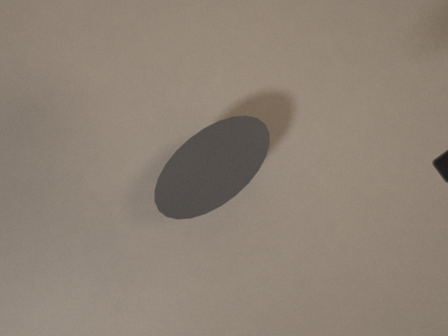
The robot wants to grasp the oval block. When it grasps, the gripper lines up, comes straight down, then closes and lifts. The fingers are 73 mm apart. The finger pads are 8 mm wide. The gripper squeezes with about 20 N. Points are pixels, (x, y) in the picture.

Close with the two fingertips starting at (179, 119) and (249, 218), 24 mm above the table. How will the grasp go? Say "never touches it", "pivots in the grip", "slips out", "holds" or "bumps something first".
holds
